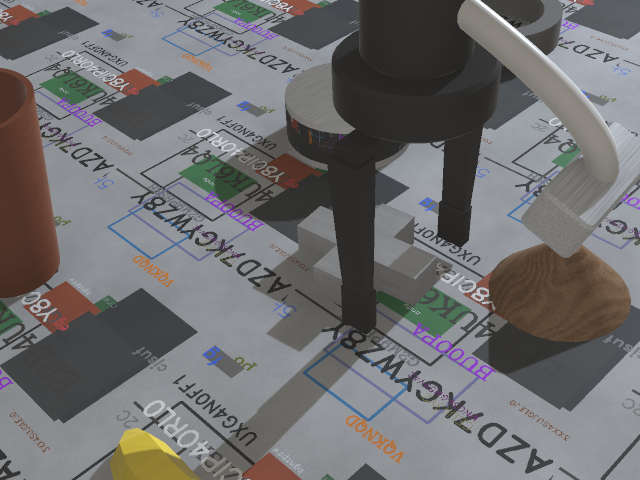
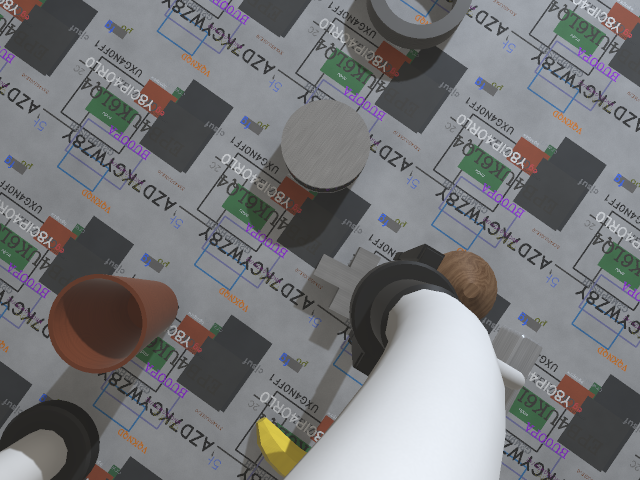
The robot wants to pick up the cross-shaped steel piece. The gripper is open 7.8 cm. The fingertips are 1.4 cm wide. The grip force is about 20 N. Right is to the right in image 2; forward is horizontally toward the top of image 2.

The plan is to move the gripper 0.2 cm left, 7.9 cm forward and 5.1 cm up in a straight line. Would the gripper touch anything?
Yes
